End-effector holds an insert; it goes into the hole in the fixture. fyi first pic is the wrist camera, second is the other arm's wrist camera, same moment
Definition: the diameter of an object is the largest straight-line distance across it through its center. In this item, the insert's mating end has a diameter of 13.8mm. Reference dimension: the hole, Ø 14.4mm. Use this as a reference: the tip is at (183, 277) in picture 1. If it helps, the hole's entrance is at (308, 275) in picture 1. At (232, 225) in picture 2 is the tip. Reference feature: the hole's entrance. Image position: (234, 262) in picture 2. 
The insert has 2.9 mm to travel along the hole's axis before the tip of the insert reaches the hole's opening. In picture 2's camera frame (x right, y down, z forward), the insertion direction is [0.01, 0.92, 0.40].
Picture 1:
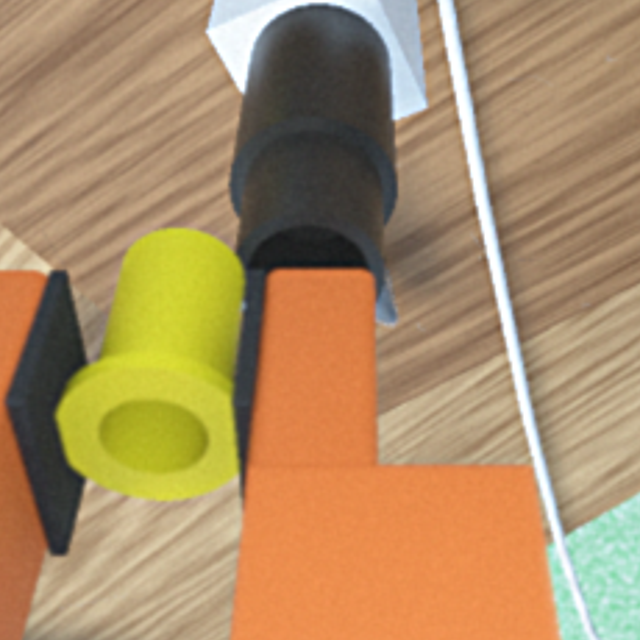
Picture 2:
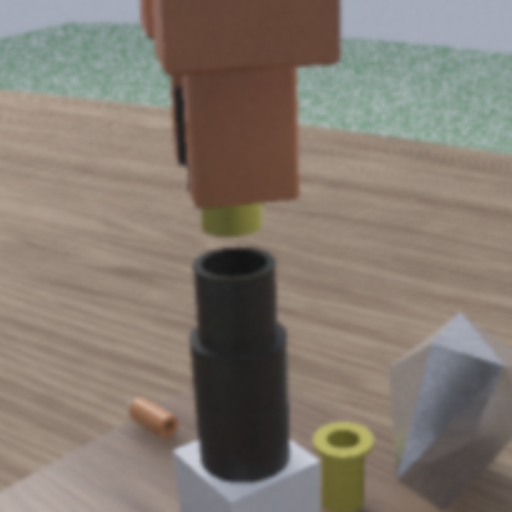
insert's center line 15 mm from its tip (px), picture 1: (166, 368)
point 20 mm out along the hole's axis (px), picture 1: (302, 396)
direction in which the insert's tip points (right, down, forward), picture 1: [-0.01, -0.65, 0.76]
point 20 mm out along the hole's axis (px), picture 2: (230, 173)
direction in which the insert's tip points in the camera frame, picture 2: [0.01, 0.91, 0.41]
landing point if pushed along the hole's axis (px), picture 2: (232, 237)
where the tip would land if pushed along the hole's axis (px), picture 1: (186, 261)
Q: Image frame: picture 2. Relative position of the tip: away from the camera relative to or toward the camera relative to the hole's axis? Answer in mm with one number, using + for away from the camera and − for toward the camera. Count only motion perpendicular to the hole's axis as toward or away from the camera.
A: 14.2
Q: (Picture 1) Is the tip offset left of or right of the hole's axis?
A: left
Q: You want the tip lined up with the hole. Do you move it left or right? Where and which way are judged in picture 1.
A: right
